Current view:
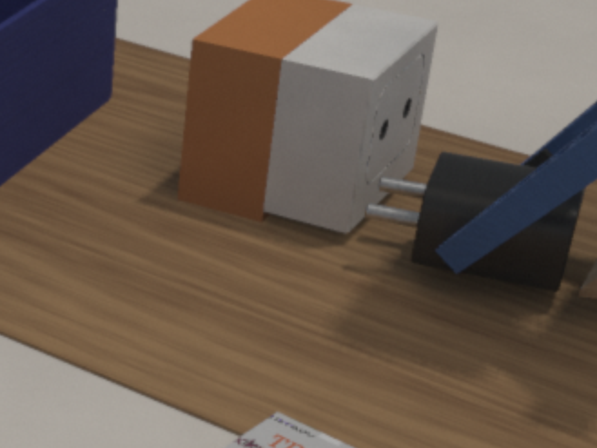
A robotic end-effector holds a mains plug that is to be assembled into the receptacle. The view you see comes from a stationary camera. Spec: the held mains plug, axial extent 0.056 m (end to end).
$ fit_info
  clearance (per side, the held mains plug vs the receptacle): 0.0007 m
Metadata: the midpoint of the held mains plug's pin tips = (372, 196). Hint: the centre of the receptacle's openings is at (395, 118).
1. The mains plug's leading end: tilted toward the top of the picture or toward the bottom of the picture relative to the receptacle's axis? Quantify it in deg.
down, 4°

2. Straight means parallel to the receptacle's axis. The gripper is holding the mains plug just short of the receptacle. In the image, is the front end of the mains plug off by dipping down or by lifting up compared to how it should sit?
down

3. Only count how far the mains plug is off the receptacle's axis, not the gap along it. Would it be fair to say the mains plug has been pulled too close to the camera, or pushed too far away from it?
pulled

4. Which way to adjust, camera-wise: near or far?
Far.

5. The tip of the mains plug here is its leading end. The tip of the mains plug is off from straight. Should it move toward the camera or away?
away

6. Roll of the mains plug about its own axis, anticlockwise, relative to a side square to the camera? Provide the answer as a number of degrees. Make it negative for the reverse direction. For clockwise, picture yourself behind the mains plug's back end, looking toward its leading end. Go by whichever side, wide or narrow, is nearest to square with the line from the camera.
26
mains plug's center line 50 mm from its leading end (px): (552, 230)
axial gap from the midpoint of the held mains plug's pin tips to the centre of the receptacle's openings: 5.5 mm
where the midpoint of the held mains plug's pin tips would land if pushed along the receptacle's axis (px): (354, 192)
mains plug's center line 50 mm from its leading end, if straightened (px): (546, 241)
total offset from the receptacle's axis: 30.0 mm
